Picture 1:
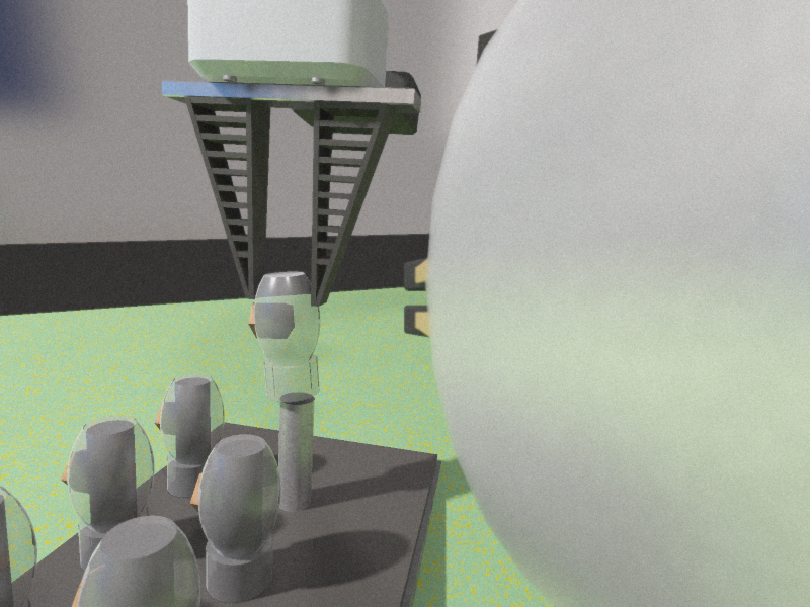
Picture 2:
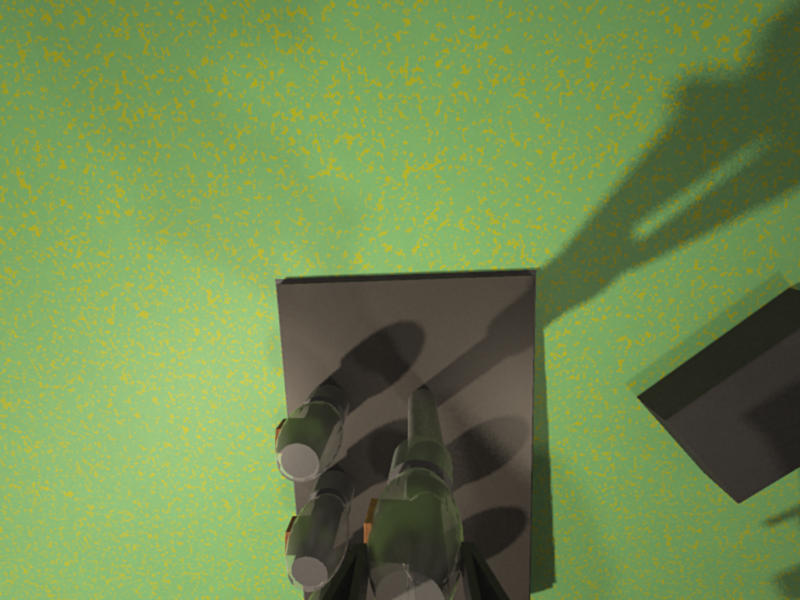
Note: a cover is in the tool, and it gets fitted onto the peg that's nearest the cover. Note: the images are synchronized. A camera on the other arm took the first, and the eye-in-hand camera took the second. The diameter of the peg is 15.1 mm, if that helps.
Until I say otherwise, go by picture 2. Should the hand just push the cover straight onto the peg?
Not yet. Tilt the cover's tail end 6° right, pivoting on its leading end. Shift the cover 1.9 mm right. Then guide it straight on.
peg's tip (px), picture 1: [297, 397]
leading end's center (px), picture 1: [293, 392]
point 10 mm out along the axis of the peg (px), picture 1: [298, 376]
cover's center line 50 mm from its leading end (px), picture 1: [284, 281]
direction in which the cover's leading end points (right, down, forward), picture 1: [0.03, 0.98, 0.20]
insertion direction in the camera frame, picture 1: [-0.07, 0.98, 0.19]
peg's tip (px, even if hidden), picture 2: [426, 458]
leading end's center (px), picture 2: [422, 462]
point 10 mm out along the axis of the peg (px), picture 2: [428, 474]
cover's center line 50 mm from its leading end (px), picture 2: [410, 588]
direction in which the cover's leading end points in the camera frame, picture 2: [0.12, -0.18, 0.98]
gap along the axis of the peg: 2.5 mm
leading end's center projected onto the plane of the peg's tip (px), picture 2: [422, 458]
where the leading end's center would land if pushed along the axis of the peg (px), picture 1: [293, 397]
